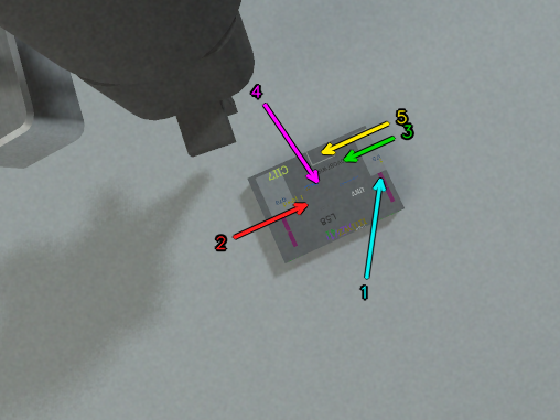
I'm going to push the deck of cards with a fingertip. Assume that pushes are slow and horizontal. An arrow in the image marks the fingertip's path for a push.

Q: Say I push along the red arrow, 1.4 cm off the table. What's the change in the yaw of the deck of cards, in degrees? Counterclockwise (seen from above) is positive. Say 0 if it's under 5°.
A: 0
